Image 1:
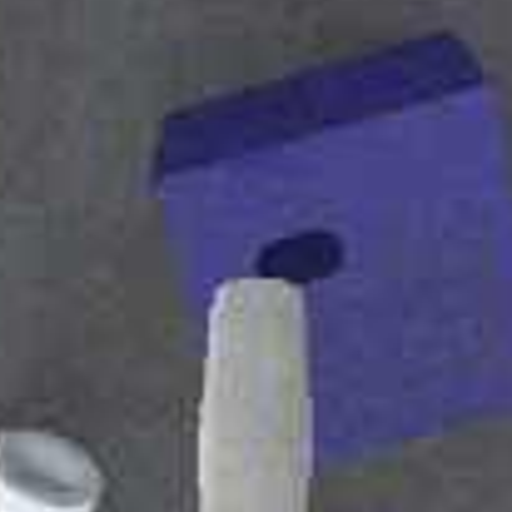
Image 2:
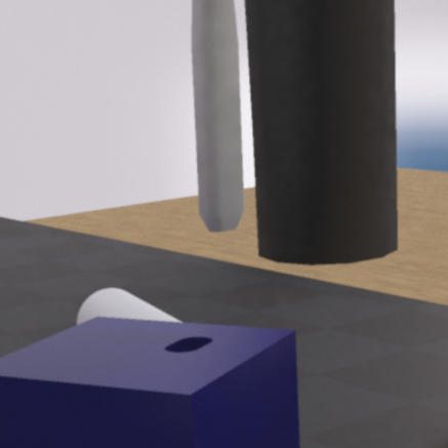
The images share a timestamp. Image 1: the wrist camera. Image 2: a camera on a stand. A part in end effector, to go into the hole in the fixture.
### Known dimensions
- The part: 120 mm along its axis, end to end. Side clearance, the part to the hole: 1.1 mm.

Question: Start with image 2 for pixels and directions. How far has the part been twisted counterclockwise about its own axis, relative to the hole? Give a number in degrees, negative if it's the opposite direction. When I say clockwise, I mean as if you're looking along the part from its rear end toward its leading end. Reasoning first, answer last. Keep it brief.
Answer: Across its leading end, its midline runs from (216, 229) to (228, 230)
Matched to the hole, that would run from (215, 229) to (230, 230)
So it's rolled about 17° clockwise
=> -17

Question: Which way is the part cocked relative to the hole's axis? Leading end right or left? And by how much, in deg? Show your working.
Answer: Leading end at (222, 229)
30 mm back along its center line: (216, 90)
If it were straight, that would be at (215, 90)
The difference has a component of 1.9 px right
At about 4.68 px/mm, that's 1.9 / 4.68 = 0.4 mm
Its rear end leans asin(0.4 / 30) = 1° that way, so its leading end points left
=> 1° left

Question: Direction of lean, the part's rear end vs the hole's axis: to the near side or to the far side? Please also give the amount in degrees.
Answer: 1° to the far side
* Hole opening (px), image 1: (299, 259)
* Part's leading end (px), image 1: (259, 290)
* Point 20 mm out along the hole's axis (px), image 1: (305, 315)
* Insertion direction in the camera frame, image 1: [0.00, -0.46, 0.89]
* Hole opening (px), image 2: (188, 344)
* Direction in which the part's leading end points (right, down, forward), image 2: [0.03, 0.96, 0.26]
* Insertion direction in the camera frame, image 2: [0.05, 0.96, 0.28]
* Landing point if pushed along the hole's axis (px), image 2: (228, 341)
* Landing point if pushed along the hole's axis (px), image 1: (257, 221)

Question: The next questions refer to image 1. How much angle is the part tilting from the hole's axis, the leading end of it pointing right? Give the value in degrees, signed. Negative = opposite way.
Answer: +1

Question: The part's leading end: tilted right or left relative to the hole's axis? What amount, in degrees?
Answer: 1° right
